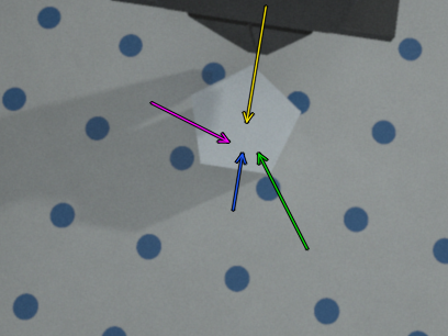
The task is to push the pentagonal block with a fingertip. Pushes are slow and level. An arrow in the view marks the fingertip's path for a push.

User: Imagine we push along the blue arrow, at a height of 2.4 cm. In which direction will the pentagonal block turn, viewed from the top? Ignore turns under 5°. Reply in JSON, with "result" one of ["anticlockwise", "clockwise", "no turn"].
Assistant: {"result": "no turn"}
